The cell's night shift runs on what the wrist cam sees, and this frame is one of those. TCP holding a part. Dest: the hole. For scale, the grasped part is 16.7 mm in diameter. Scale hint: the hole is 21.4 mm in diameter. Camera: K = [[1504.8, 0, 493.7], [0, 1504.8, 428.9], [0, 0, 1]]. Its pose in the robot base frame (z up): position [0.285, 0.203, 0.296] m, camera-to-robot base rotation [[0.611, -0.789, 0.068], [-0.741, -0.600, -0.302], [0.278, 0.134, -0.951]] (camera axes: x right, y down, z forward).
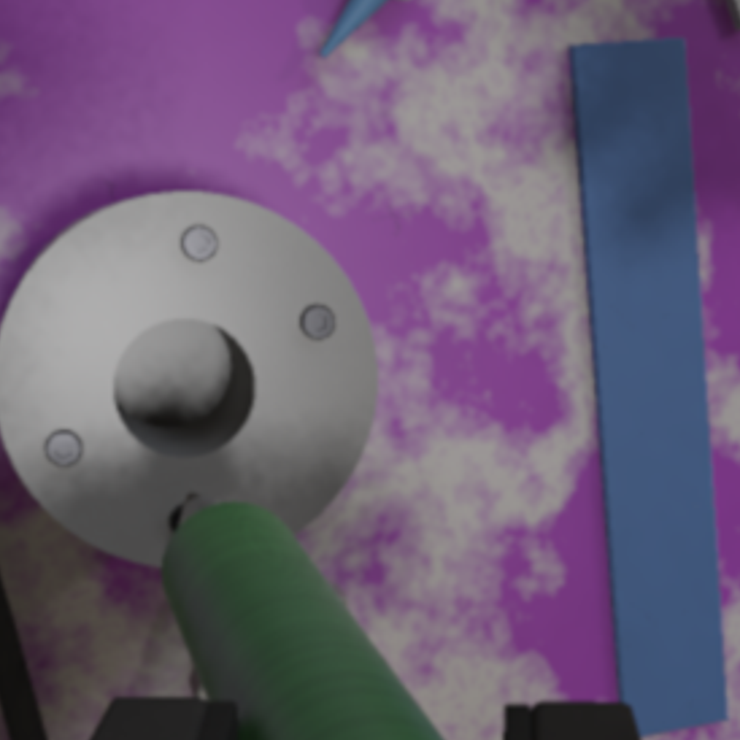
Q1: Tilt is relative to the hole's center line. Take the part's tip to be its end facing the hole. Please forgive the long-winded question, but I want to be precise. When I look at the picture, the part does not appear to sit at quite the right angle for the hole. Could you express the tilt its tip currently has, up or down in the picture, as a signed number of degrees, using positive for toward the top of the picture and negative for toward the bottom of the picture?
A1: +4°
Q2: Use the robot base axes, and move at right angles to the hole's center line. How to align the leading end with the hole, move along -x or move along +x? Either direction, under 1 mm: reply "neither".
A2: +x
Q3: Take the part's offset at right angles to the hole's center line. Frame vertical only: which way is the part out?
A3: Toward the bottom
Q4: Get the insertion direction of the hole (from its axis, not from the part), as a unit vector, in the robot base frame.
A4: [0.00, 0.00, -1.00]
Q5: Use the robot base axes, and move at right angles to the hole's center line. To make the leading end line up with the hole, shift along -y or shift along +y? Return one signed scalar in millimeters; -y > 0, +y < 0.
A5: -8.1
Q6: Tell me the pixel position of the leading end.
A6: [192, 498]
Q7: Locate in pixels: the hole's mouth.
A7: [185, 388]
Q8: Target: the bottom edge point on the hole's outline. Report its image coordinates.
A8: [187, 457]
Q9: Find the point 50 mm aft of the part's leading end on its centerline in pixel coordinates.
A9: [253, 608]
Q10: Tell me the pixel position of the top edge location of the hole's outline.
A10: [183, 318]
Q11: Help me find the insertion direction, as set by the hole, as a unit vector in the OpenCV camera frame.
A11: [-0.28, -0.13, 0.95]
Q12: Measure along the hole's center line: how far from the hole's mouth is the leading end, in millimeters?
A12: Unclear when looking along the axis: probably 4 to 29 mm. A side view would help.
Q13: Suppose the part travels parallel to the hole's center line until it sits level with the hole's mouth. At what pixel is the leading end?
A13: [182, 478]
